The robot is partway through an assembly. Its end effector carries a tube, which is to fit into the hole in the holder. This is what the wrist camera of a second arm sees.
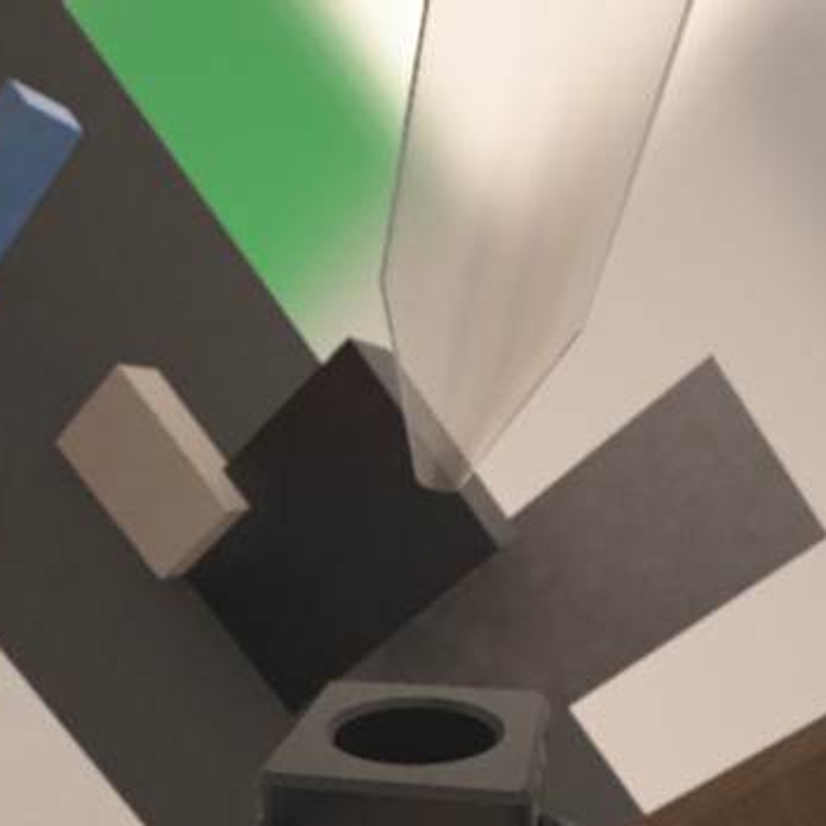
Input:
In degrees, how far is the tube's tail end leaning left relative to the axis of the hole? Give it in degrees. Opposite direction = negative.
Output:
-12

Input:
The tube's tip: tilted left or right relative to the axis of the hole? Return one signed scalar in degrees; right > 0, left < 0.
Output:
-12

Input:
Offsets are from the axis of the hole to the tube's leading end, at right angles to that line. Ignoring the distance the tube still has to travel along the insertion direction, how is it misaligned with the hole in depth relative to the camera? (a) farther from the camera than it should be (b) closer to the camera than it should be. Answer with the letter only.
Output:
b

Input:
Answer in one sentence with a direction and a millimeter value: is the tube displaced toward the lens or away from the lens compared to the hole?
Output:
It is displaced 4 mm toward the lens.

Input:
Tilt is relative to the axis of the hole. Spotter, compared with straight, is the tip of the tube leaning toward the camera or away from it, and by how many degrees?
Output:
Away from the camera, 19°

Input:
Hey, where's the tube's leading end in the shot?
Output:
[439, 479]

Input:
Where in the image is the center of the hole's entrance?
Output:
[414, 728]

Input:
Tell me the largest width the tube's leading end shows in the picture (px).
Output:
46

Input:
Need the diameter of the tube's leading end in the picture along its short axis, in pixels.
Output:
22

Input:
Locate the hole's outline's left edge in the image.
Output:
[333, 727]

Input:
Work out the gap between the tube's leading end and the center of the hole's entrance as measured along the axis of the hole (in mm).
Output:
29

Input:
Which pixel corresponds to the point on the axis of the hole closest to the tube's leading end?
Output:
[416, 475]

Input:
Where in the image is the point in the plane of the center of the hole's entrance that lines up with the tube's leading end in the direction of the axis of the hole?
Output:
[434, 739]

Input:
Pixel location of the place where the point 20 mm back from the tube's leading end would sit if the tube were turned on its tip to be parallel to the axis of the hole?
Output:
[443, 249]
